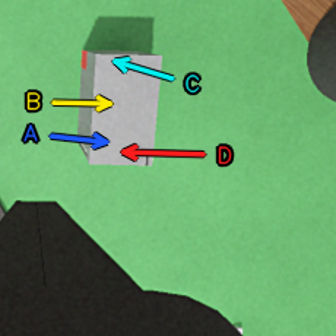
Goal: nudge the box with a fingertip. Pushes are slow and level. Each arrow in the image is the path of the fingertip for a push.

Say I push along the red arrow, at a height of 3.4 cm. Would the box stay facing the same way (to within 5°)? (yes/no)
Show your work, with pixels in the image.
The push goes from (203, 154) to (123, 152).
In the image, it goes mostly left.
The center of mass is at (114, 103).
The push's line passes below the center of mass.
Pushing left, below the center of mass, turns it clockwise.
Answer: no
